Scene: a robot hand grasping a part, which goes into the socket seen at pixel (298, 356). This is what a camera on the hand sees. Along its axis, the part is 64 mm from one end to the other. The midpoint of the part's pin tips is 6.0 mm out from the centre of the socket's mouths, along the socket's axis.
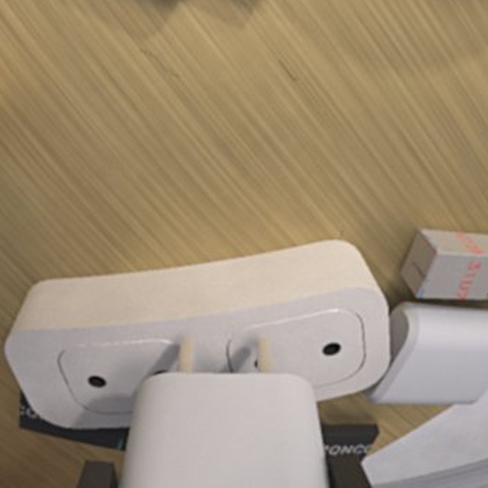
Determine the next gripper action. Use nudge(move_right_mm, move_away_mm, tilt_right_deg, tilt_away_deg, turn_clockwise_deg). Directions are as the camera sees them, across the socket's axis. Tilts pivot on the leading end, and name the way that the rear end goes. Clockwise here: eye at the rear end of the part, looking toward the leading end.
nudge(17.6, 15.8, 4, -2, -9)
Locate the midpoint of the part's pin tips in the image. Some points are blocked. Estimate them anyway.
(226, 342)
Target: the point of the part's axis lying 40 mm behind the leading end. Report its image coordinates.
(224, 468)
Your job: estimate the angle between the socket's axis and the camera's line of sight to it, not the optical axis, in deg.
44°
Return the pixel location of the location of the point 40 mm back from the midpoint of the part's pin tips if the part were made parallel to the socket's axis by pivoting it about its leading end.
(239, 462)
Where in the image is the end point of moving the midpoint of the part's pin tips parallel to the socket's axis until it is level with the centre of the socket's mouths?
(225, 327)
